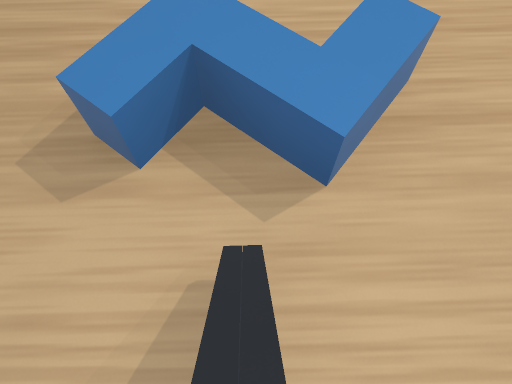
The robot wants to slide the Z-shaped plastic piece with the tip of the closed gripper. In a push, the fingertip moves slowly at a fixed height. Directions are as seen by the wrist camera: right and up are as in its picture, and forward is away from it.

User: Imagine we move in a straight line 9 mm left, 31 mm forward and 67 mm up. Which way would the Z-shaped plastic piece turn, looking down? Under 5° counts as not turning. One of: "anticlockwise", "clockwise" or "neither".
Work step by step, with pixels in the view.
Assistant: The push goes from (243, 264) to (222, 76).
In the view, it goes mostly up.
The center of mass is at (256, 79). Projected to the push's height, it's at (256, 90).
The push's line passes left of the center of mass.
Pushing up, left of the center of mass, turns it clockwise.
Answer: clockwise
